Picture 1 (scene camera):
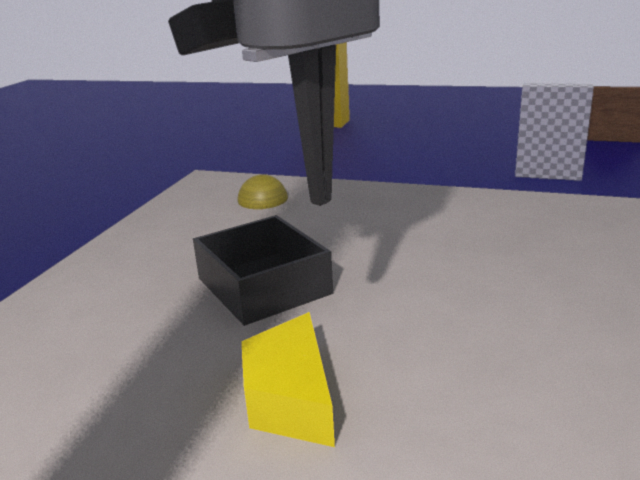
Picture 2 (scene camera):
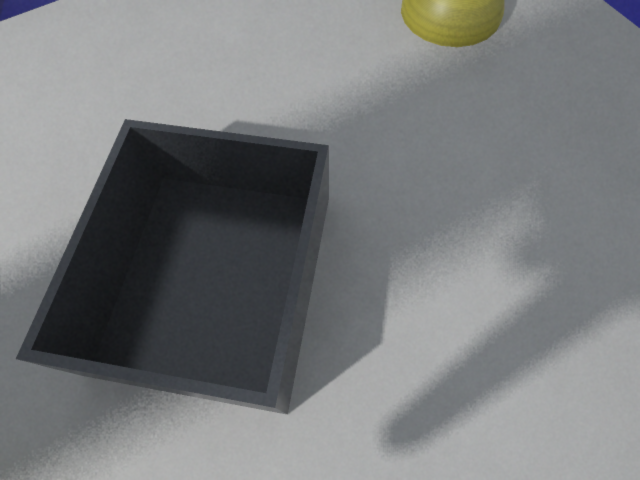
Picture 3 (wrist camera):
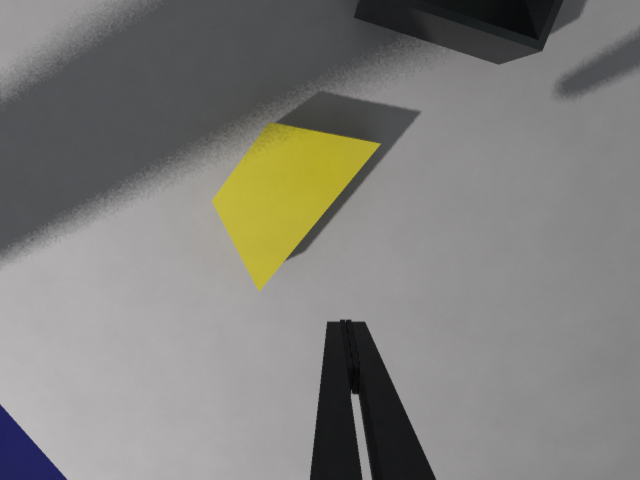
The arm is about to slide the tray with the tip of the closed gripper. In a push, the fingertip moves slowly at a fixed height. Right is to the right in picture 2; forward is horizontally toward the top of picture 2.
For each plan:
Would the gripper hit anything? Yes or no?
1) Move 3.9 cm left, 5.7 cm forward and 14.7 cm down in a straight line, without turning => Yes
